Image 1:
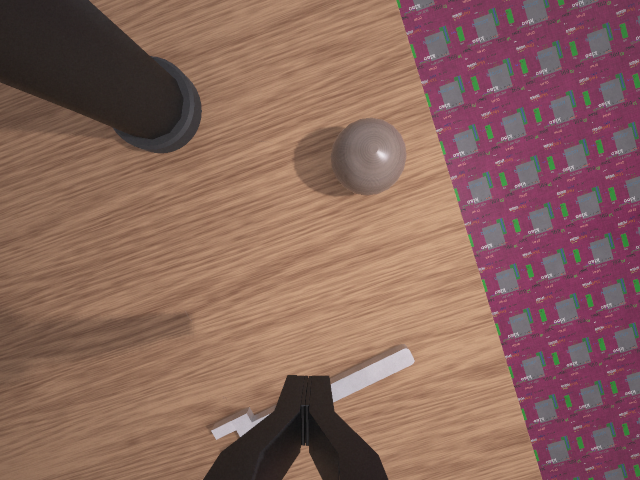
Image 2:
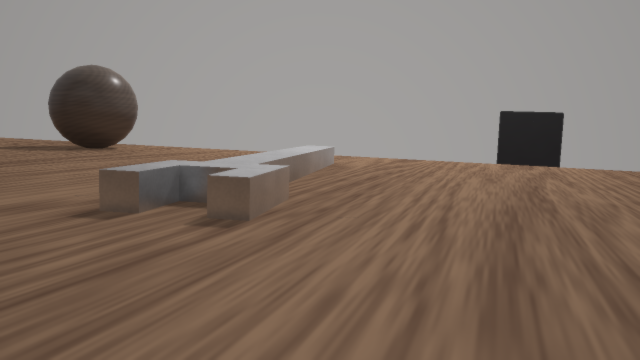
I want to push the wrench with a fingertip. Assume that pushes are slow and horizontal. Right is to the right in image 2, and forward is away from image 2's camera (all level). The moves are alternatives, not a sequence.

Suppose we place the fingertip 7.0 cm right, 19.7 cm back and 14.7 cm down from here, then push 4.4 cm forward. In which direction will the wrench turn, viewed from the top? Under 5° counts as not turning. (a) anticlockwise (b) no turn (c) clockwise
b

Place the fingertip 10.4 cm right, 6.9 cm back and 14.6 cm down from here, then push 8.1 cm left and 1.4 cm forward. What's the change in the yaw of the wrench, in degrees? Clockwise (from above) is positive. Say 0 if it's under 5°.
-32

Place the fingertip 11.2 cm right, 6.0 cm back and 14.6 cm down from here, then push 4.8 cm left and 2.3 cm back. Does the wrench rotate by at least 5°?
No.

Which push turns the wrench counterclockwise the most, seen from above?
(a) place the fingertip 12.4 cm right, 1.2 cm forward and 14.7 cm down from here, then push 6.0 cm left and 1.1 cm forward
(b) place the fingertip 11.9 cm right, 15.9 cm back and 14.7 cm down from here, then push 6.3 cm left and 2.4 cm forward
(a)

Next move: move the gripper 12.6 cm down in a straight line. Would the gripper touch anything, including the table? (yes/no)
no
